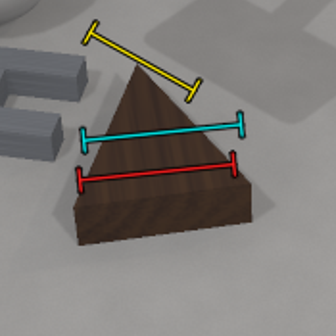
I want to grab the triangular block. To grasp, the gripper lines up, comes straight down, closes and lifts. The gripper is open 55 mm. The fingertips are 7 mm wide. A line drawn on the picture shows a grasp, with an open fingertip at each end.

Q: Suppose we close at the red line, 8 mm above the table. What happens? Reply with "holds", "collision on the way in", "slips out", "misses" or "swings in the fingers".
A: holds
